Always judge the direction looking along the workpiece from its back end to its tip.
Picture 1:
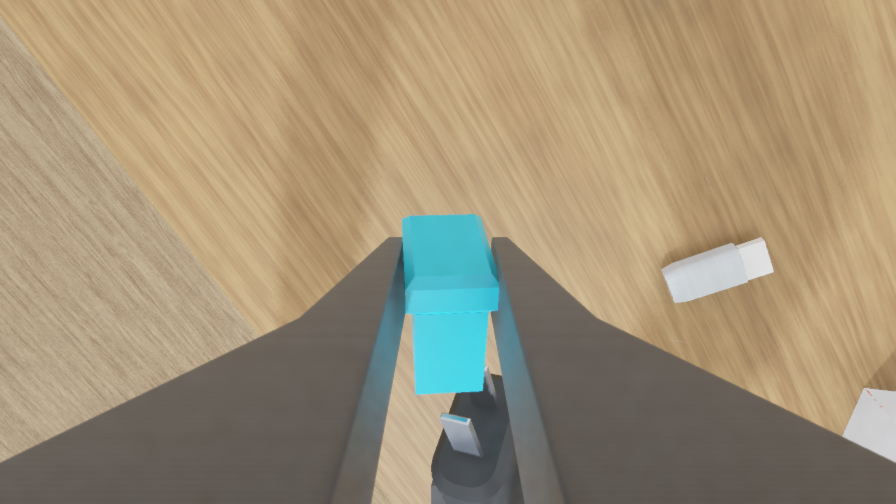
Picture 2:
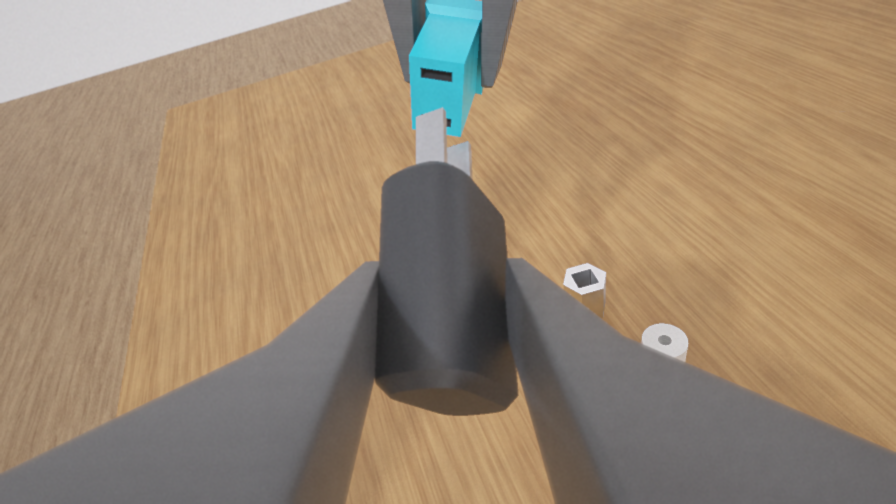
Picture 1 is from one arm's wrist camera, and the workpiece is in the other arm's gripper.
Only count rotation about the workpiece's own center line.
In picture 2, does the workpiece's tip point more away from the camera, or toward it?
away
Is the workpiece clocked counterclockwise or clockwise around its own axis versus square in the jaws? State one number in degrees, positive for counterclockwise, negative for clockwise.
26
